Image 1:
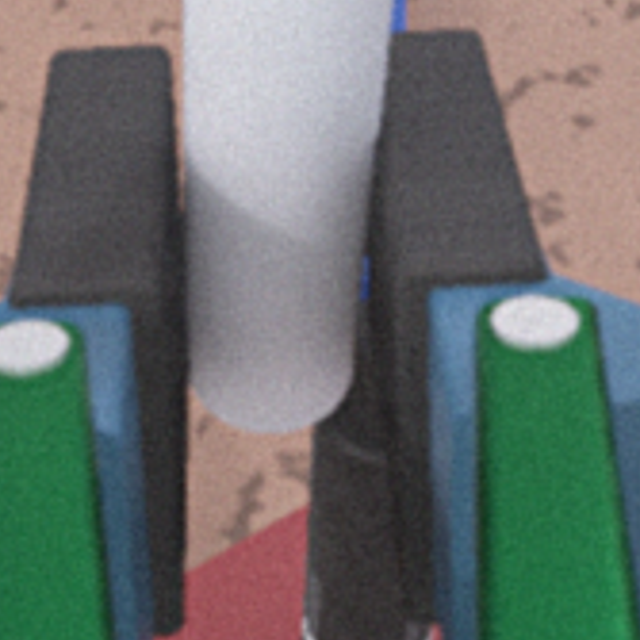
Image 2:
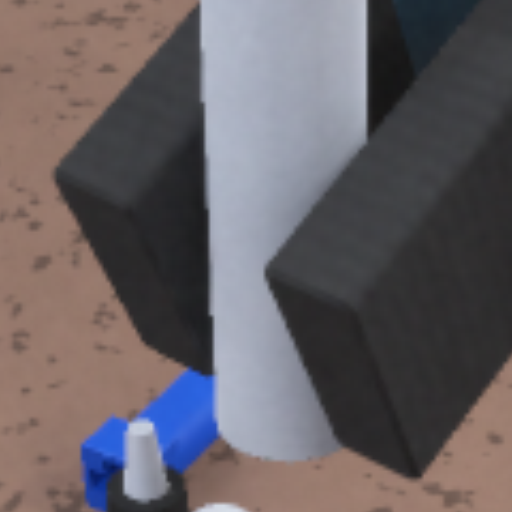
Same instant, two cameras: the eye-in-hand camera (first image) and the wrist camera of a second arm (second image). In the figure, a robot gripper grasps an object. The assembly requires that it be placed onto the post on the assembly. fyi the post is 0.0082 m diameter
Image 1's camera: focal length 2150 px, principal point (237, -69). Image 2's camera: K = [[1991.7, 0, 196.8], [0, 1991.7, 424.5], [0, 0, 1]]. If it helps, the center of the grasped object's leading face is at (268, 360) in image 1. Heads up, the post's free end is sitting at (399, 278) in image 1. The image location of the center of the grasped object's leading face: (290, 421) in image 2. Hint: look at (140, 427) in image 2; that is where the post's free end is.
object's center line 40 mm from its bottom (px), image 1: (286, 29)
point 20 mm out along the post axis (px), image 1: (413, 119)
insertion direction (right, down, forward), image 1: [0.00, 0.71, 0.71]
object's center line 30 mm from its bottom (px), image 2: (285, 113)
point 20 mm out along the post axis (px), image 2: (123, 236)
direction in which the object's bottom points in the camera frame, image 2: [0.04, 0.83, 0.56]
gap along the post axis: 0.8 mm
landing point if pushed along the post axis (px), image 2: (290, 428)
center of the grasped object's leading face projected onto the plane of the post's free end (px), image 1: (268, 366)
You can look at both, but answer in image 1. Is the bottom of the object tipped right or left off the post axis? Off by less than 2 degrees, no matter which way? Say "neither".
neither
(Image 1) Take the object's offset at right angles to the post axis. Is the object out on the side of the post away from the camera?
No
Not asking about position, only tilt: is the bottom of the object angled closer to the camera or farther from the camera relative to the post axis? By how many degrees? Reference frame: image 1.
farther, 2.2 degrees
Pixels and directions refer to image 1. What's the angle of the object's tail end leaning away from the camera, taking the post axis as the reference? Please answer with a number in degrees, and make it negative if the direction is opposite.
-2.2
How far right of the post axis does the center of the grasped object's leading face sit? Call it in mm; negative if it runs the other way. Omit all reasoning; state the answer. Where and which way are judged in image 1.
-9.9
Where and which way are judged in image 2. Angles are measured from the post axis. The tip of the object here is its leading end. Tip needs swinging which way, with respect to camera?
Away from the camera.
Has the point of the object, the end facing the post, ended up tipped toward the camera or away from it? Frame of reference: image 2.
Toward the camera
